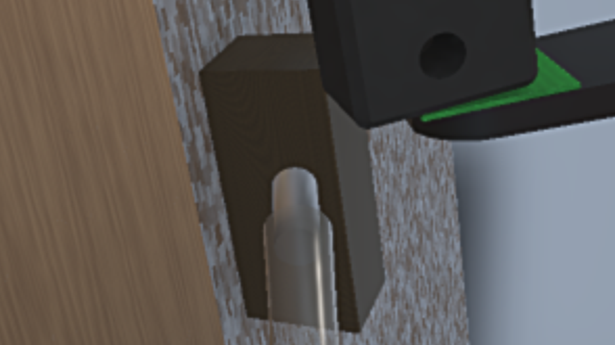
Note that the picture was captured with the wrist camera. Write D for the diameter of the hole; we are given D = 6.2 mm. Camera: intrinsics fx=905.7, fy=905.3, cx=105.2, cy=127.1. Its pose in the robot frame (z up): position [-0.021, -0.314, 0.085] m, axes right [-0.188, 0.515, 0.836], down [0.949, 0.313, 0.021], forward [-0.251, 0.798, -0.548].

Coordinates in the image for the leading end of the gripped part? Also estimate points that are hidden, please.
[294, 184]
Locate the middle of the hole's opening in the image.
[442, 56]
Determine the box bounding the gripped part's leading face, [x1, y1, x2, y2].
[272, 166, 316, 201]
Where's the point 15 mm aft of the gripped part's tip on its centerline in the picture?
[299, 258]
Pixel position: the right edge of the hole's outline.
[466, 55]
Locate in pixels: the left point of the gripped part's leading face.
[272, 182]
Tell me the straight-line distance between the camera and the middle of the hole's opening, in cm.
12.5 cm
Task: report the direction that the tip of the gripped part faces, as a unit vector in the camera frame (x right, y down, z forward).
[0.14, -0.53, 0.83]
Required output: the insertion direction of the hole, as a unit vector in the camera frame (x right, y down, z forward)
[-0.07, -0.35, 0.93]
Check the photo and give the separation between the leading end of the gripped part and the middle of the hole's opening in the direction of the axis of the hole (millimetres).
0.9
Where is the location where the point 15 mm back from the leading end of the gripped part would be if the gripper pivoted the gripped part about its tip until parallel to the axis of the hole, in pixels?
[328, 237]
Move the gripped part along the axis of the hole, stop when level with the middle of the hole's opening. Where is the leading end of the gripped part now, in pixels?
[292, 181]
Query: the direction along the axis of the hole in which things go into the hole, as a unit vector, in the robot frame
[-0.56, 0.59, -0.58]
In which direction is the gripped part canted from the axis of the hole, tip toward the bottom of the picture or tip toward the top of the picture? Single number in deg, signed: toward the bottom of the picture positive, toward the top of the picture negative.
-11.6
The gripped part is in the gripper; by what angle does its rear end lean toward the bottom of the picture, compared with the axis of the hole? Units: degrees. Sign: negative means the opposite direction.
+11.6
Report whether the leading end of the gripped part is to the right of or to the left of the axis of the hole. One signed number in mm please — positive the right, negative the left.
-18.4
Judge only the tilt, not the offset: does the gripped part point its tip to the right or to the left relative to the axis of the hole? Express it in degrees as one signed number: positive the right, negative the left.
+12.1
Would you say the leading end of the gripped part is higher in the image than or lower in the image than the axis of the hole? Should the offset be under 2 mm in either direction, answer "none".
Lower
